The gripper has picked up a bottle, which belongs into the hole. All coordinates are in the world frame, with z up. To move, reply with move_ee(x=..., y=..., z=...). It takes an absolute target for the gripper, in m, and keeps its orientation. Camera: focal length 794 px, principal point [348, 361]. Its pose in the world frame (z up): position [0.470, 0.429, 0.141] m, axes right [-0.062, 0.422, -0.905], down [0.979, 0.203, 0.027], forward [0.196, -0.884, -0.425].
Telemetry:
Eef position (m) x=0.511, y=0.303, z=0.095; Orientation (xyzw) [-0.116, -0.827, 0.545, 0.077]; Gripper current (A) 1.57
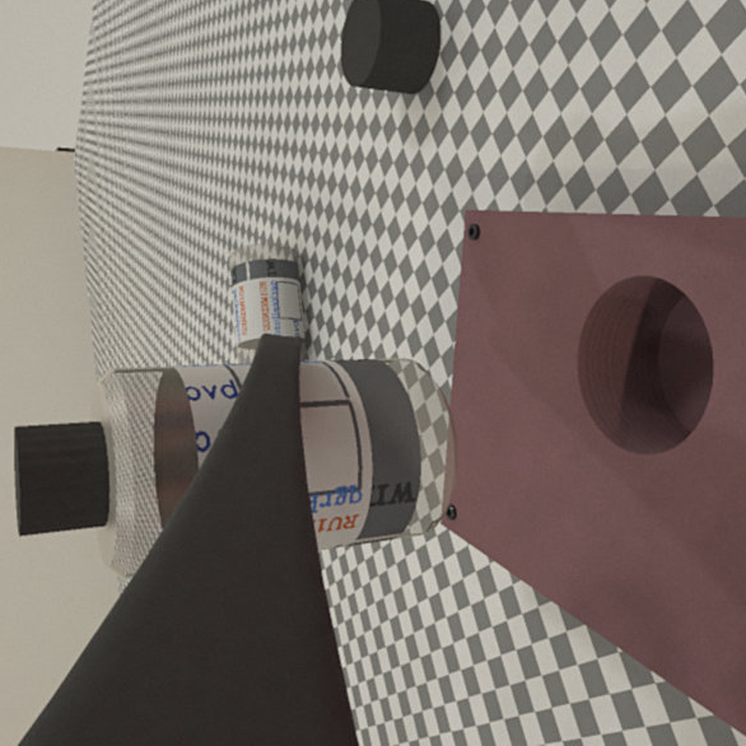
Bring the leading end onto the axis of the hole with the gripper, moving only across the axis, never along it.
move_ee(x=0.496, y=0.312, z=0.095)
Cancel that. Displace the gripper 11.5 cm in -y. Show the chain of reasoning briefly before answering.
Now at x=0.511, y=0.303, z=0.095
Move by x=0.000, y=-0.115, z=0.000
x: 0.511 + 0.000 = 0.511
y: 0.303 - 0.115 = 0.188
z: 0.095 + 0.000 = 0.095
Final answer: move_ee(x=0.511, y=0.188, z=0.095)
